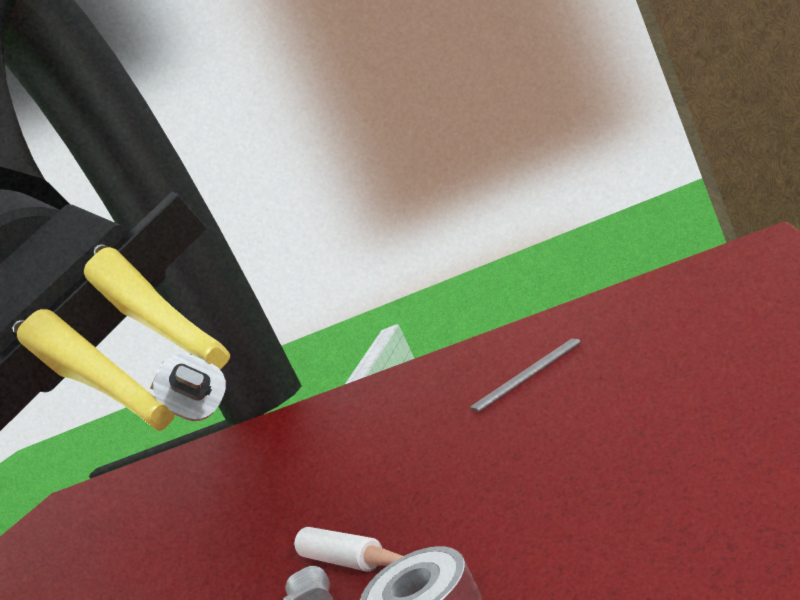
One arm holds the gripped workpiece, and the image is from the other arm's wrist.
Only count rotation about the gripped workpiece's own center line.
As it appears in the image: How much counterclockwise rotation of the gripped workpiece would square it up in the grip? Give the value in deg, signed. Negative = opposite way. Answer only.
-17

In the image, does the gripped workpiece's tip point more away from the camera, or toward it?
toward

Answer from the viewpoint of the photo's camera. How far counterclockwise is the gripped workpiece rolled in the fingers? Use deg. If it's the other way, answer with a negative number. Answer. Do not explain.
17
